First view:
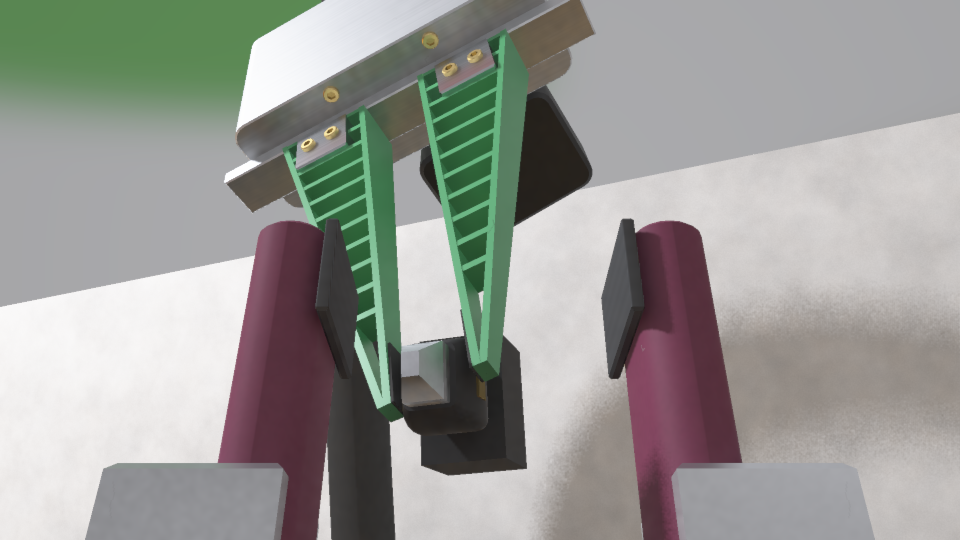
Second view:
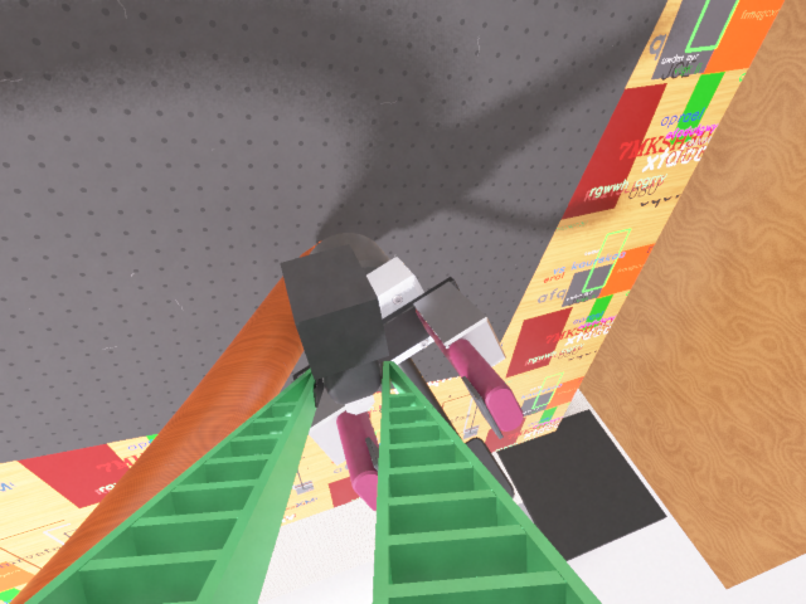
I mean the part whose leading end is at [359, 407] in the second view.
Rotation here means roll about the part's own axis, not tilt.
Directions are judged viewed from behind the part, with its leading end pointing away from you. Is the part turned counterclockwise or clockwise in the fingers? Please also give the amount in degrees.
Counterclockwise, 16°

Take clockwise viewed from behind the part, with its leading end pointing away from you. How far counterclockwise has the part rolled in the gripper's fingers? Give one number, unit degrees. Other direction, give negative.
16

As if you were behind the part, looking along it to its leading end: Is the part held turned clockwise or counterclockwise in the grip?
Counterclockwise

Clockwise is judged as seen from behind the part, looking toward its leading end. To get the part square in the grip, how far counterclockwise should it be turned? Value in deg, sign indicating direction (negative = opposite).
-16
